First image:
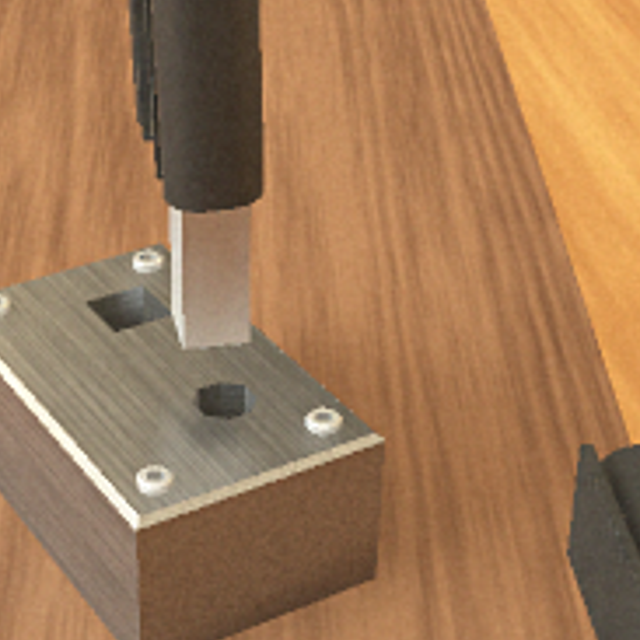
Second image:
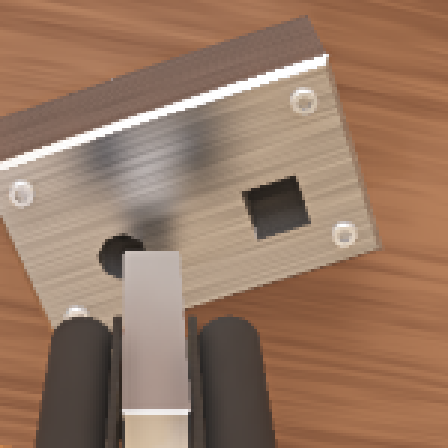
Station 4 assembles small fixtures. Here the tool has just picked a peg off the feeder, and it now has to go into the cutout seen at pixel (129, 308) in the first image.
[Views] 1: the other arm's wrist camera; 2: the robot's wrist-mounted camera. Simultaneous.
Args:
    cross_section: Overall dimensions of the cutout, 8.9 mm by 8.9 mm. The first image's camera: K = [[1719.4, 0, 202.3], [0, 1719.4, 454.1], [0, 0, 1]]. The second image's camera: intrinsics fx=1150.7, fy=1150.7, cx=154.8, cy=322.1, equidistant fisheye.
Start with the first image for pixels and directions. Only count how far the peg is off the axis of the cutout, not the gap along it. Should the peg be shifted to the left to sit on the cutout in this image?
Yes
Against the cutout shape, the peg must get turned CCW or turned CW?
CCW
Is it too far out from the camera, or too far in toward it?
Too far in toward the camera, 18.1 mm.
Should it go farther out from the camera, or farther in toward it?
Farther out from the camera, 18.1 mm.
